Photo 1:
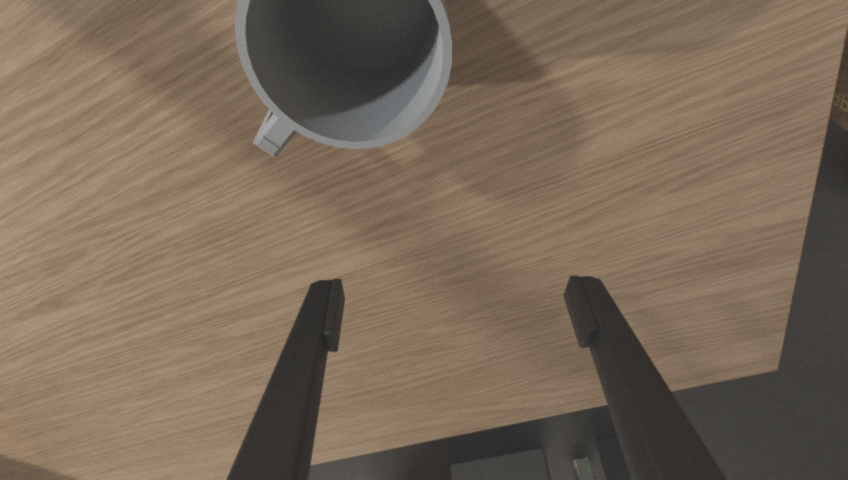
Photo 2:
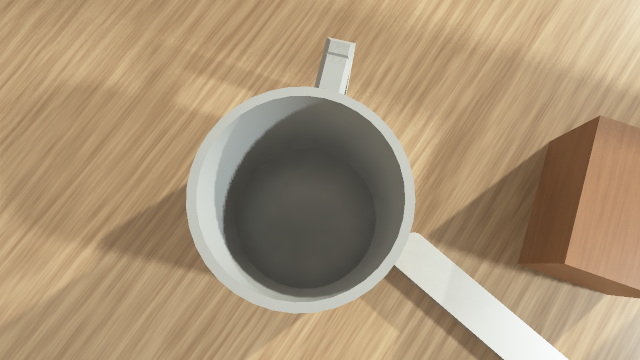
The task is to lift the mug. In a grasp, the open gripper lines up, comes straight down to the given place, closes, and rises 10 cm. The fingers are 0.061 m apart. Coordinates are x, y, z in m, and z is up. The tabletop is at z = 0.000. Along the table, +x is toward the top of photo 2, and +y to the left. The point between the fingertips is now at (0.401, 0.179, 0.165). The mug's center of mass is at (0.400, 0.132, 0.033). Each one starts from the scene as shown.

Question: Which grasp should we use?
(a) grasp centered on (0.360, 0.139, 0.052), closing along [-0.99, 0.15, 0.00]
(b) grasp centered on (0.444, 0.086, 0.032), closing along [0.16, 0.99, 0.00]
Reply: (a)

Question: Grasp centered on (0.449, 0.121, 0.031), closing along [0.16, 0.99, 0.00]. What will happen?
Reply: It's held firmly, and lifts cleanly.

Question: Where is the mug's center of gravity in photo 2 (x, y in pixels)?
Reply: (307, 197)

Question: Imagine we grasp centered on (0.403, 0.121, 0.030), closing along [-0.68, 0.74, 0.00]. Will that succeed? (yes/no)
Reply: yes

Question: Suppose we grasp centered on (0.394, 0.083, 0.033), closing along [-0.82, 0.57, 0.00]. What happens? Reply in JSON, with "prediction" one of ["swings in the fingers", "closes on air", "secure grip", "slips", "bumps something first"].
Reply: {"prediction": "bumps something first"}

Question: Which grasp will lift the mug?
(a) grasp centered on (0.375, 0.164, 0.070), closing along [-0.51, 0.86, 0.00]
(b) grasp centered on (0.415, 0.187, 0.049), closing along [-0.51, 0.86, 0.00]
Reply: (a)
